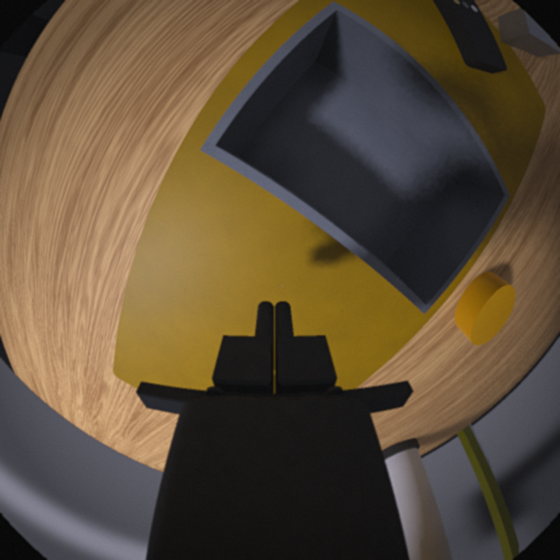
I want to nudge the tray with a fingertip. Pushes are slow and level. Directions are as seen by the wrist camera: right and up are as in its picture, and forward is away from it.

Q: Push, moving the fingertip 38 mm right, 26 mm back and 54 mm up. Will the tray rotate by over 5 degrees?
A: No

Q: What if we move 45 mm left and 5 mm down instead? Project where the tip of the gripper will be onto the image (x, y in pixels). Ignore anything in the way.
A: (191, 318)

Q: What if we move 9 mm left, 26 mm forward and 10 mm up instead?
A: (261, 287)

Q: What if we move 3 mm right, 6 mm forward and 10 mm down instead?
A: (279, 326)

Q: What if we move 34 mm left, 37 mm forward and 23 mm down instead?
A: (226, 334)

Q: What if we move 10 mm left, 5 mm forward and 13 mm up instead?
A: (255, 283)

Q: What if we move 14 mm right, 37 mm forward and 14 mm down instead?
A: (295, 323)

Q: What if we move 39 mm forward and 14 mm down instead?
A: (275, 322)
